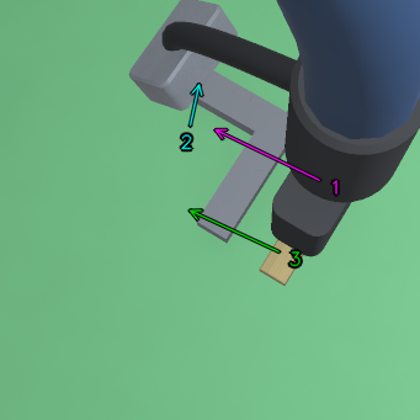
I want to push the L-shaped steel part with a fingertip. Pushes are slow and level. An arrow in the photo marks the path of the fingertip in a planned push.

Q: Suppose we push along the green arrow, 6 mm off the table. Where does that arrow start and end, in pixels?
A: From (279, 251) to (190, 210)

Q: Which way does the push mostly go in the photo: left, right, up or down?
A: left

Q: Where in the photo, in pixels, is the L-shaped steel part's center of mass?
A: (238, 141)

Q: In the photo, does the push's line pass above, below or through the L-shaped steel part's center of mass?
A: Below it

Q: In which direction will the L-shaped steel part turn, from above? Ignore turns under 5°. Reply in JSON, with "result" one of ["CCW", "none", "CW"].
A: {"result": "CW"}
